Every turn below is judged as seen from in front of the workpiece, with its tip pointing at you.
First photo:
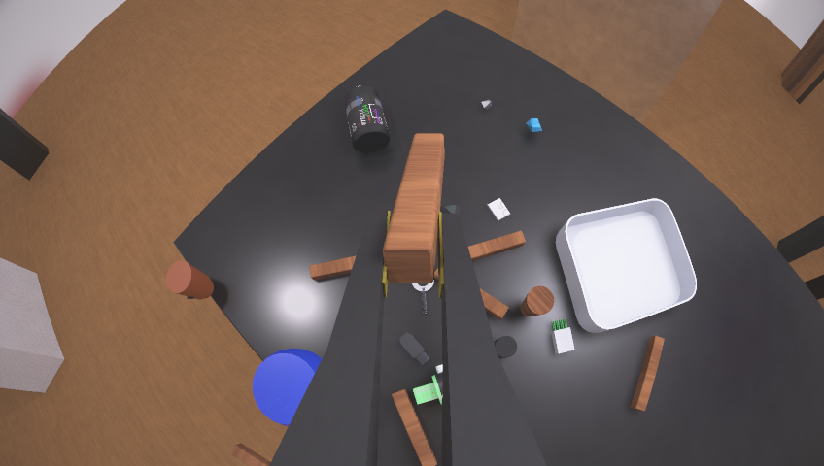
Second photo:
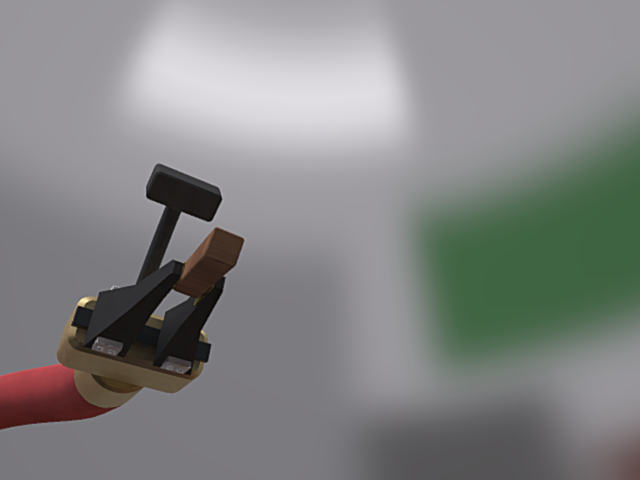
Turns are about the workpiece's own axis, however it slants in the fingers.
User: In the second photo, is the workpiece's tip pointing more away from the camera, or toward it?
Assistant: toward

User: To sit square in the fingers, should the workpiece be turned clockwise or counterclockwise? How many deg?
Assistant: 4 degrees counterclockwise
